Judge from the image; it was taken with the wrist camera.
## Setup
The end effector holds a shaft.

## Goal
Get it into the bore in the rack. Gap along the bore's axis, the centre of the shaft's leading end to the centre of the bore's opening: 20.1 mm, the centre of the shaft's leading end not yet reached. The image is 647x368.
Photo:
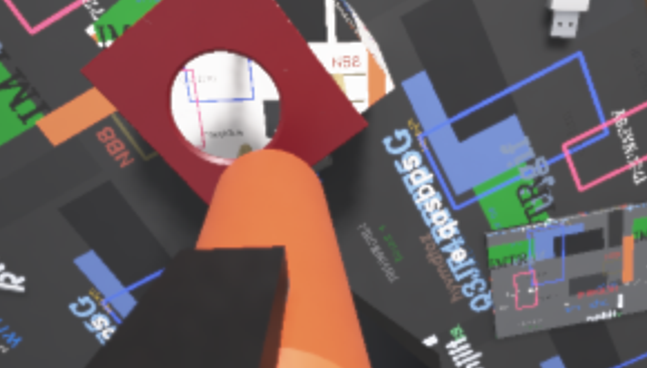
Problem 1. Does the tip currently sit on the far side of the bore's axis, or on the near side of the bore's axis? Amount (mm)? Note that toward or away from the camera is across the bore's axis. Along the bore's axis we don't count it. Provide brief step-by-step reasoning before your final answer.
Tip at (270, 202), bore at (225, 109)
Gap along the axis ≈ 20.1 mm
Pushed straight in, it lands at (274, 176)
Its miss has a component of 51.0 px to the far side
Scale that way ≈ 3.13 px/mm
Offset = 51.0 / 3.13 = 16.3 mm
So: Far side, 16.3 mm
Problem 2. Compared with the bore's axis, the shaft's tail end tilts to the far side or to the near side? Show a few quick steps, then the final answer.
Tip at (270, 202)
30 mm back along its center line: (269, 234)
If it were straight, that would be at (263, 250)
The difference has a component of 16.8 px to the near side
At about 3.62 px/mm, that's 16.8 / 3.62 = 4.6 mm
Its tail end leans asin(4.6 / 30) = 9° that way, so its tip points to the far side
So: Near side
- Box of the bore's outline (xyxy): [170, 53, 280, 160]
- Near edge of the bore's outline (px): (238, 56)
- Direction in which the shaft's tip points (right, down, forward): [-0.13, -0.37, 0.92]
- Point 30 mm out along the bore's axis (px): (212, 141)
